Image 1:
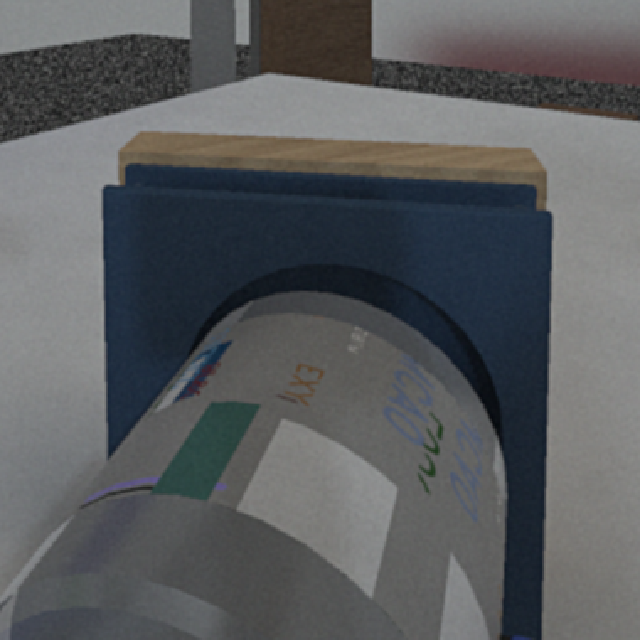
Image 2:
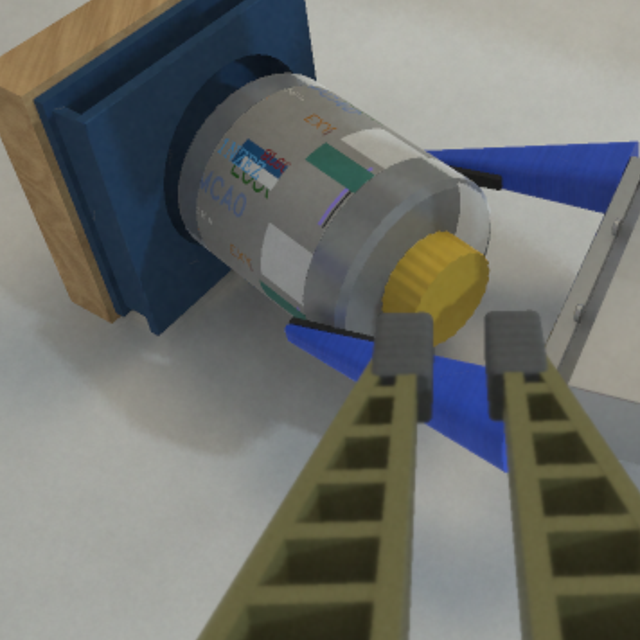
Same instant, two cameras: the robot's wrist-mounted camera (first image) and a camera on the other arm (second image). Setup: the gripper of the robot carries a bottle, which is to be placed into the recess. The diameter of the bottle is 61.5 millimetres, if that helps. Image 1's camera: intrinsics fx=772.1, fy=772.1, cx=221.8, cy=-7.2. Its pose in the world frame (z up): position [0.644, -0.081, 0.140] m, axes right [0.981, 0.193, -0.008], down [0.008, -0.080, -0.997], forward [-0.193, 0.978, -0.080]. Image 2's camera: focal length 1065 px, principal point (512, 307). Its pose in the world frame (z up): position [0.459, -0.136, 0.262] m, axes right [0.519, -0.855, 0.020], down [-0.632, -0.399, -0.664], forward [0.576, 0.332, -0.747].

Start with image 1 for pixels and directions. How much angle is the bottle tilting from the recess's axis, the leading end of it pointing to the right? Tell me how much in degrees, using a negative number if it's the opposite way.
11
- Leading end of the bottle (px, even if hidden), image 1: (333, 445)
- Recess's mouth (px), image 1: (335, 418)
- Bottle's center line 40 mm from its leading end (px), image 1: (266, 622)
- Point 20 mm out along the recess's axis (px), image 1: (329, 490)
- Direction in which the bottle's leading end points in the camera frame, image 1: [0.37, -0.08, 0.92]
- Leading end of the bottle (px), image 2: (258, 162)
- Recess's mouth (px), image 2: (239, 153)
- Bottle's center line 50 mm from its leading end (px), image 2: (368, 241)
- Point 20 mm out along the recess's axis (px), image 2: (289, 176)
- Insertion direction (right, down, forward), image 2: [-0.85, -0.40, 0.33]
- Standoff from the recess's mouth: 7.7 mm
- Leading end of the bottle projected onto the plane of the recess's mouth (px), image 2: (239, 153)
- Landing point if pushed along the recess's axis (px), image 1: (335, 420)
